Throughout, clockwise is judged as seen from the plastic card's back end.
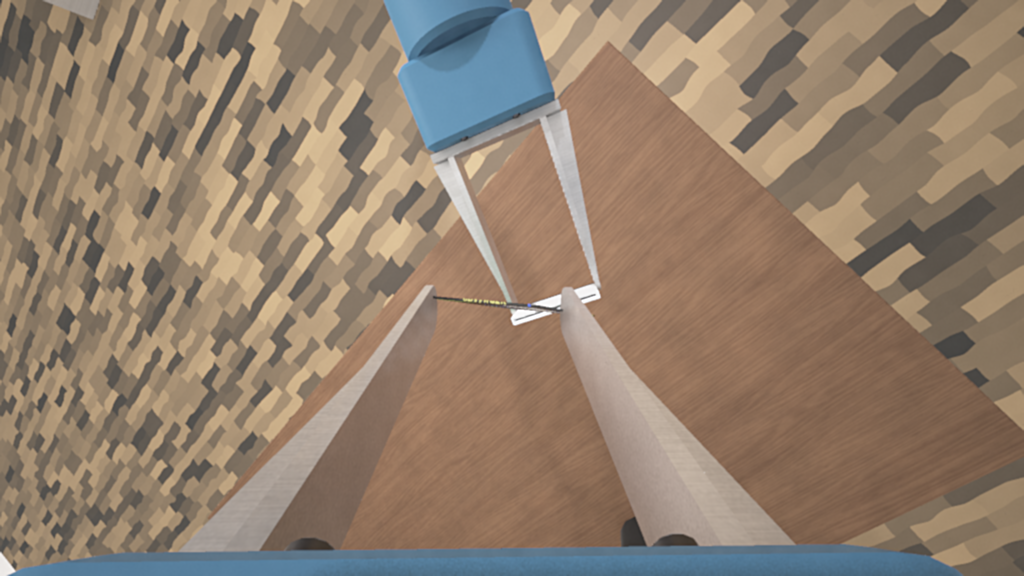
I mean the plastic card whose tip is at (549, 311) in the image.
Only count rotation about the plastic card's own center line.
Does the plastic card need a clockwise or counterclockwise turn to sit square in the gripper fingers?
Counterclockwise

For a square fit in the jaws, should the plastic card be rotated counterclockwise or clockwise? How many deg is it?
Counterclockwise, 5.7°
